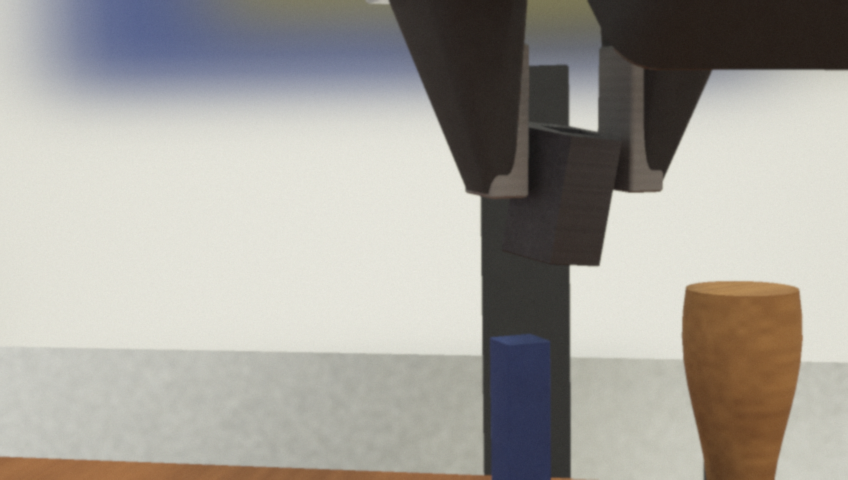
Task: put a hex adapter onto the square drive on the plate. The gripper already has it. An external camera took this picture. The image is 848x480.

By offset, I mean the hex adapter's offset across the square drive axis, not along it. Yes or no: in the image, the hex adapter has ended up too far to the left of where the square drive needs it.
No
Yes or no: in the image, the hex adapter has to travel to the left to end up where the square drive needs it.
Yes
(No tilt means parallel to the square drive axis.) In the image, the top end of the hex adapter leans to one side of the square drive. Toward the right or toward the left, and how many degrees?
Toward the right, 10°
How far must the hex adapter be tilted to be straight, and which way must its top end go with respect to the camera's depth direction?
5 degrees, top end away from the camera
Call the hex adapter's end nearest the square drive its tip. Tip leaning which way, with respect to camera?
Away from the camera.
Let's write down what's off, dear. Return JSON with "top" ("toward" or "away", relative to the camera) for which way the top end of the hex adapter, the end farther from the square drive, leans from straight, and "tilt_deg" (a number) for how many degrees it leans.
{"top": "toward", "tilt_deg": 5}
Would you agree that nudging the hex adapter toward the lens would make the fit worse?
No
